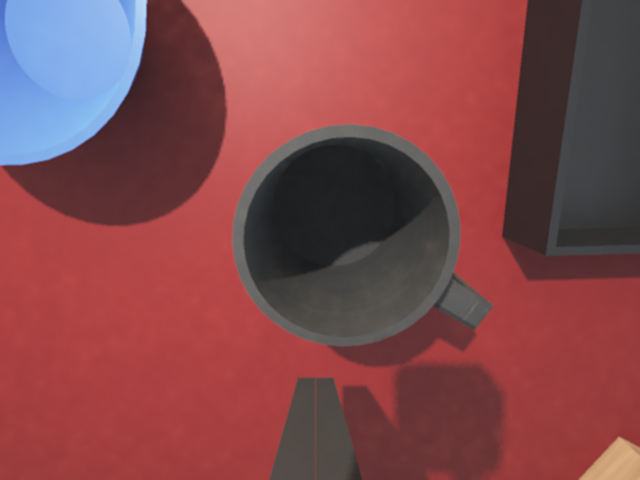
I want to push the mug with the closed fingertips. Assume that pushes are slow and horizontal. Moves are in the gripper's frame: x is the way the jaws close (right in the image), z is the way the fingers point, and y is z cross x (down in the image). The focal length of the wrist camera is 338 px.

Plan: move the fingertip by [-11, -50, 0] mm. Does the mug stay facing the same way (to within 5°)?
No.
